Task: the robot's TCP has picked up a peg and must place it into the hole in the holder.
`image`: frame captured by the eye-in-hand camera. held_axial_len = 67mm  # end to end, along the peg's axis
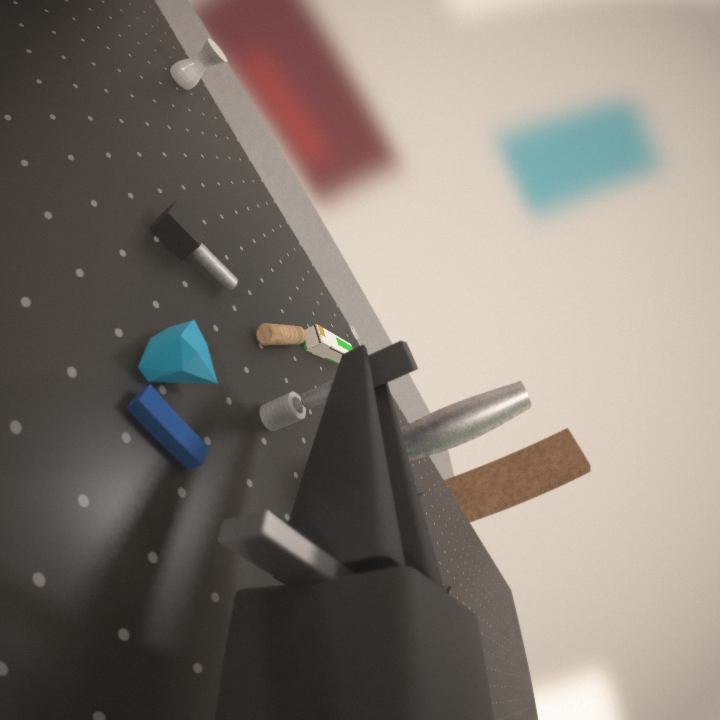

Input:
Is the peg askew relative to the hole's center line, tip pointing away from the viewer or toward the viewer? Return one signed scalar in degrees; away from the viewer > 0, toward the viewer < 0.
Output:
0
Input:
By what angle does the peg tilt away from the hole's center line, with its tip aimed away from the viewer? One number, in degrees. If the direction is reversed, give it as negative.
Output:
0
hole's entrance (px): [297, 405]
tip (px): [304, 402]
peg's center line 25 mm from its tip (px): [341, 385]
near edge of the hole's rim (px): [293, 406]
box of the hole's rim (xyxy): [292, 396, 303, 413]
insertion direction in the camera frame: [-0.89, 0.40, 0.23]
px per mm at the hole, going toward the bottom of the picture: 1.7
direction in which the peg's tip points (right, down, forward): [-0.89, 0.40, 0.23]
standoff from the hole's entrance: 4 mm
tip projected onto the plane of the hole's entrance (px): [297, 404]
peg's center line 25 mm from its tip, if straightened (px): [341, 385]
